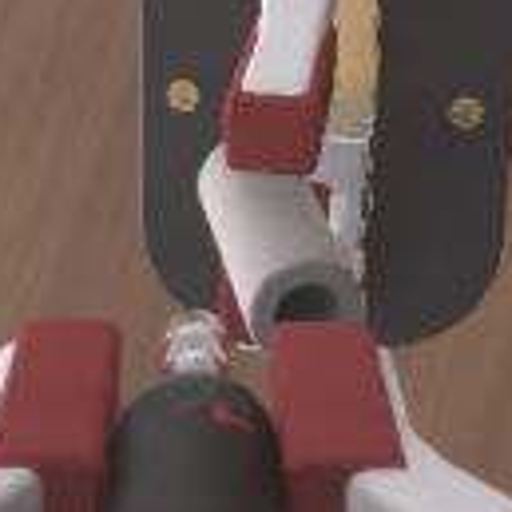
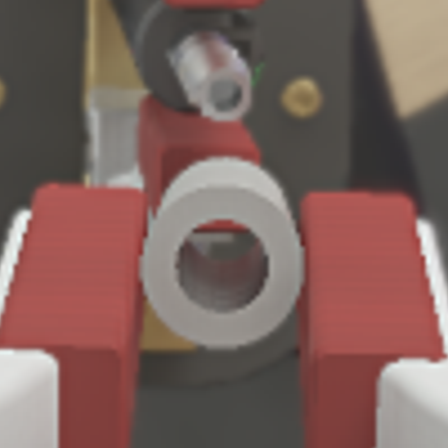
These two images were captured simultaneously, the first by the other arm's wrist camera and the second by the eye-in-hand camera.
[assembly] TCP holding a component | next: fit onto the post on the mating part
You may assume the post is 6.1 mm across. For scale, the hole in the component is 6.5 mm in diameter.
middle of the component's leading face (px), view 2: (223, 223)
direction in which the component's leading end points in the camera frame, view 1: [0.14, 0.35, -0.93]
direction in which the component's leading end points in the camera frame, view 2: [-0.02, 0.00, 1.00]
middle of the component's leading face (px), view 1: (308, 315)
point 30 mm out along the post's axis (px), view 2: (266, 164)
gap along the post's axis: 5 mm
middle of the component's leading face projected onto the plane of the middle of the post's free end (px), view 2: (218, 211)
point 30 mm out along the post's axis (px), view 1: (196, 234)
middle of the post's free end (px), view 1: (195, 333)
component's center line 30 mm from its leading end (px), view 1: (254, 193)
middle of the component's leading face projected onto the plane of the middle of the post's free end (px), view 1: (311, 332)
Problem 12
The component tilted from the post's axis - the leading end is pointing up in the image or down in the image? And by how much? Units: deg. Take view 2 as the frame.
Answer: down, 8°
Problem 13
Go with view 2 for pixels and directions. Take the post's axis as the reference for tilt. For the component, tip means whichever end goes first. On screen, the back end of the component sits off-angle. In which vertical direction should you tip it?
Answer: Down
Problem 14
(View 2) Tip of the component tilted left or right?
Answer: Right
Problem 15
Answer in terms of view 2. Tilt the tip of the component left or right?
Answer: Left
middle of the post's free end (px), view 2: (224, 94)
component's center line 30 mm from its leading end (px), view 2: (222, 261)
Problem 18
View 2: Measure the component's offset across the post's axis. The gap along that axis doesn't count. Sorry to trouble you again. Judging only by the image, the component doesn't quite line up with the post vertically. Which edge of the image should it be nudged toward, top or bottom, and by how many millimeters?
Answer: Top, 10 mm
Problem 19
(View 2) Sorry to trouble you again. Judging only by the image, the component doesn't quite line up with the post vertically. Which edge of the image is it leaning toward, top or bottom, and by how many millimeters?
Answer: Bottom, 10 mm
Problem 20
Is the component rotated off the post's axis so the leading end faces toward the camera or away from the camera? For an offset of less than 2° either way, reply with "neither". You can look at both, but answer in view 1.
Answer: away
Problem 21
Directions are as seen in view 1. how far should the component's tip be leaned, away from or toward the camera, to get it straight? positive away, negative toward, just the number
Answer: -7°
